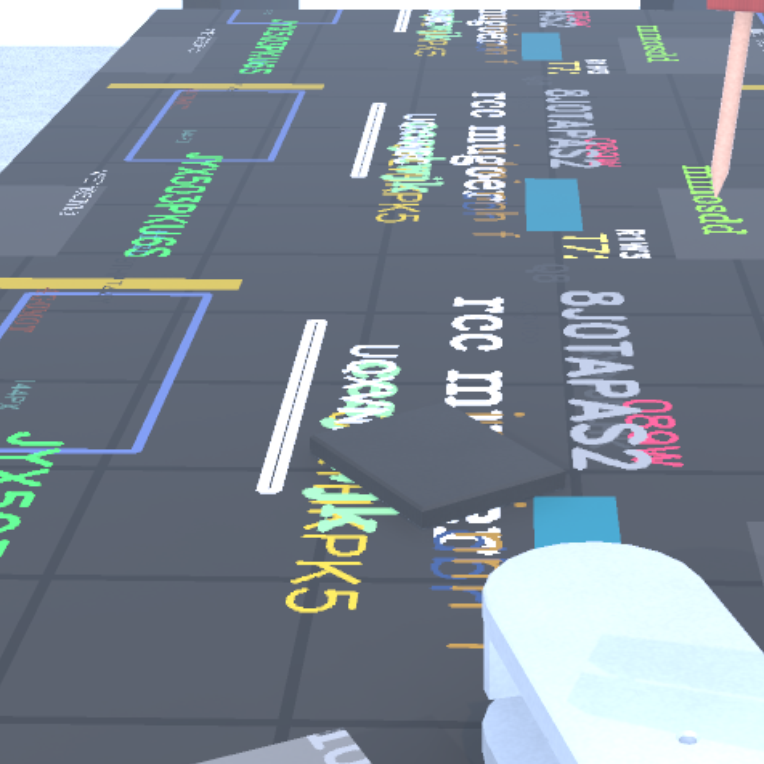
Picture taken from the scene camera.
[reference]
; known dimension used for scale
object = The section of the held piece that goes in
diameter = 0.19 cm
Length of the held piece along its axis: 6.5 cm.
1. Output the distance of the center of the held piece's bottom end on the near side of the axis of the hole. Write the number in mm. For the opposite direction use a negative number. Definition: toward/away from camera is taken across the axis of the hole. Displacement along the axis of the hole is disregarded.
0.1

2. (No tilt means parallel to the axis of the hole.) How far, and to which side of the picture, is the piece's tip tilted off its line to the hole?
6° to the left

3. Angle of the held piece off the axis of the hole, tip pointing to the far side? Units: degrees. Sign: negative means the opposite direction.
-2

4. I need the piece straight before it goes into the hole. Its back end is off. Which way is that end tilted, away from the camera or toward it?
Away from the camera.
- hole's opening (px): x=687, y=737
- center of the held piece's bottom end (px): x=715, y=196
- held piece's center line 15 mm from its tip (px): x=737, y=58
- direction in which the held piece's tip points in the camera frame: [-0.10, 0.92, 0.38]
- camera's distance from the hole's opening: 23.3 cm
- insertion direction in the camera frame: [0.00, 0.92, 0.40]
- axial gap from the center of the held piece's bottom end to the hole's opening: 68.3 mm
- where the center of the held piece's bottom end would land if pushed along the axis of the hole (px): x=687, y=738
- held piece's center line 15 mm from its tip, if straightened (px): x=723, y=58
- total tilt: 6 degrees
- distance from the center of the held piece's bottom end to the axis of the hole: 0.2 mm
